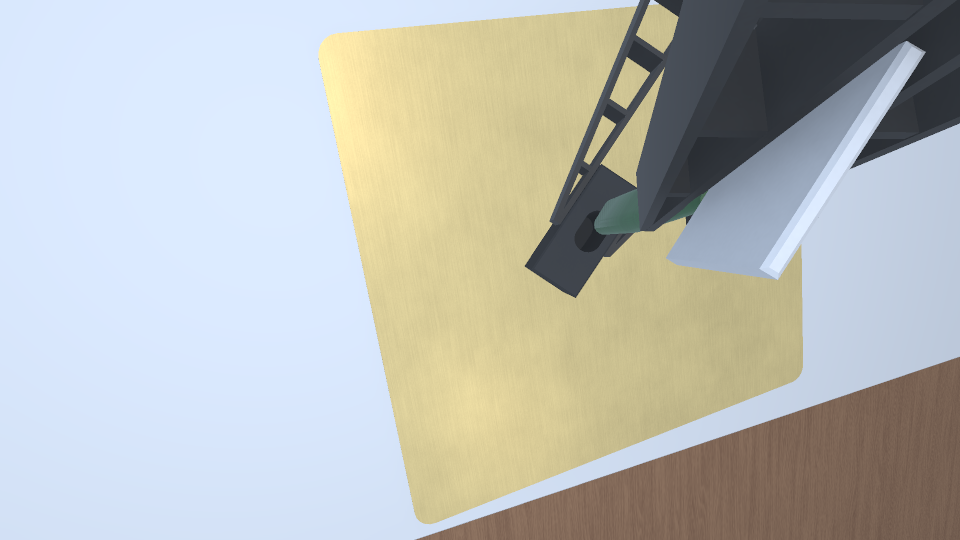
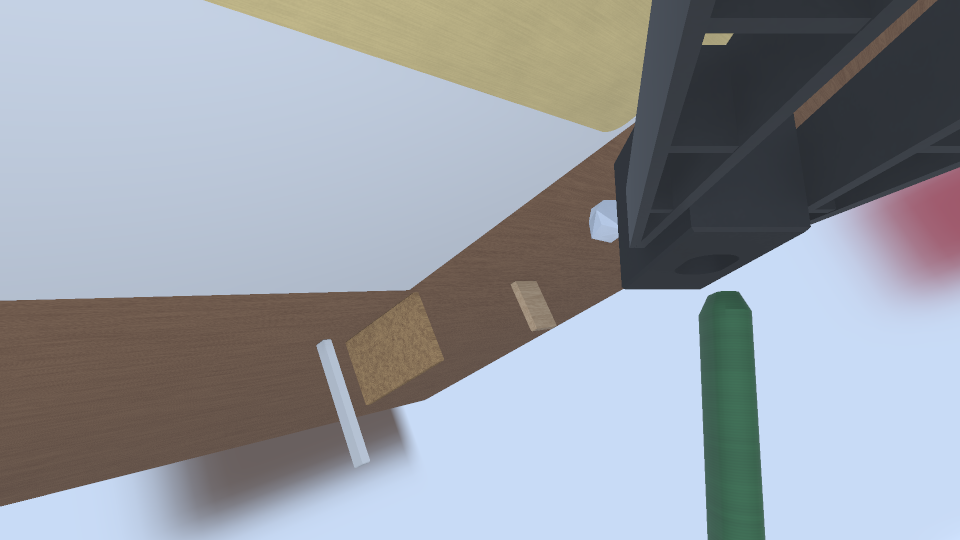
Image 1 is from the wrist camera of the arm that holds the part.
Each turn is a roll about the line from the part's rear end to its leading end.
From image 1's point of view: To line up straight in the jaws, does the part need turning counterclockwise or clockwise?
counterclockwise
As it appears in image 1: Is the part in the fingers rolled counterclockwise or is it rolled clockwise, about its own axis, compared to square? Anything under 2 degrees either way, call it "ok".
clockwise
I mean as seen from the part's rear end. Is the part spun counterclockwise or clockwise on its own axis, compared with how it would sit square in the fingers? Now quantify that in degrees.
clockwise, 31 degrees
